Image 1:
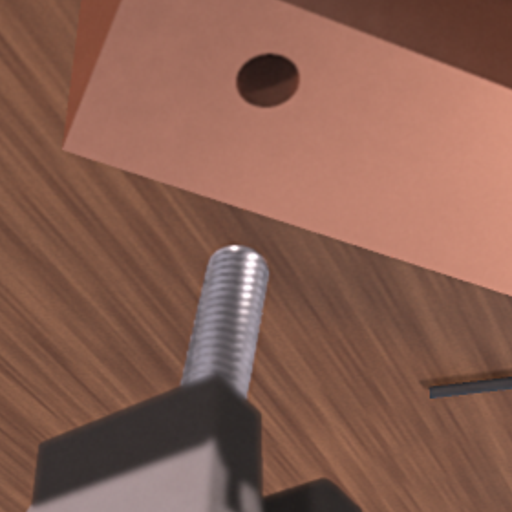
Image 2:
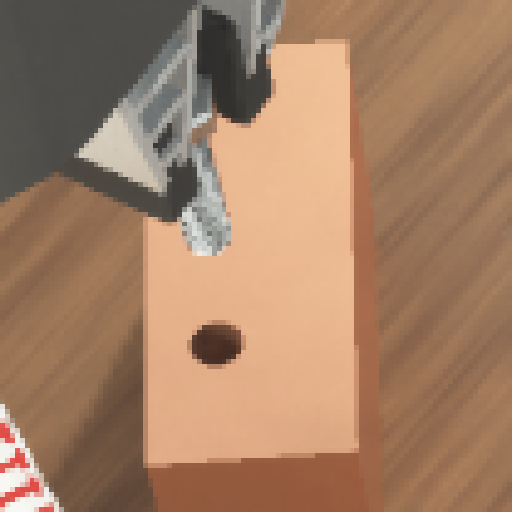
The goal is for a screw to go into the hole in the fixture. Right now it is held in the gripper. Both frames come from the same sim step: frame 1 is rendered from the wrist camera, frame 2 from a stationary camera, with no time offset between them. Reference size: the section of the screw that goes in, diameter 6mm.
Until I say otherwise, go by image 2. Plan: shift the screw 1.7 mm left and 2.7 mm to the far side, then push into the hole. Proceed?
No. Tilt the screw's back end 8.7 degrees to the far side, pivoting on its tip. Then make that move, and slide it straight in.
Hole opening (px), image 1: (267, 81)
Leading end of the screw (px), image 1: (238, 267)
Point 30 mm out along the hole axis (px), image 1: (271, 291)
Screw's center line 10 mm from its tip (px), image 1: (223, 342)
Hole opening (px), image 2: (217, 344)
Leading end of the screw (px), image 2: (208, 236)
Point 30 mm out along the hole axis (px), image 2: (187, 202)
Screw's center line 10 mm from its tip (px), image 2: (198, 197)
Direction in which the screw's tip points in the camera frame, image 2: [0.02, 0.39, 0.92]
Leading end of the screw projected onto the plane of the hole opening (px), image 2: (233, 358)
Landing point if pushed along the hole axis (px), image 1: (239, 89)

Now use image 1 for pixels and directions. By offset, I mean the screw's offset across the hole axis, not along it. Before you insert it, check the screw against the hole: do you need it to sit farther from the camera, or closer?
Closer
